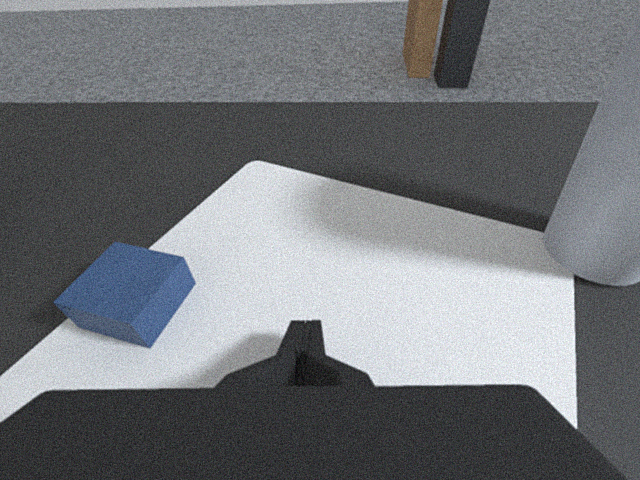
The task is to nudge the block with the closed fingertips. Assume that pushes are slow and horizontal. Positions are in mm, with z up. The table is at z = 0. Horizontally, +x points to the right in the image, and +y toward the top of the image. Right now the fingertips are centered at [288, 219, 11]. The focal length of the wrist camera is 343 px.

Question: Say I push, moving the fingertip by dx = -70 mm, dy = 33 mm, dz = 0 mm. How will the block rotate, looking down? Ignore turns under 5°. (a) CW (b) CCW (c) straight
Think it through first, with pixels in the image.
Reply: The push goes from [306, 336] to [158, 275].
In the image, it goes mostly left.
The center of mass is at [131, 291].
The push's line passes above the center of mass.
Pushing left, above the center of mass, turns it counterclockwise.
Answer: b
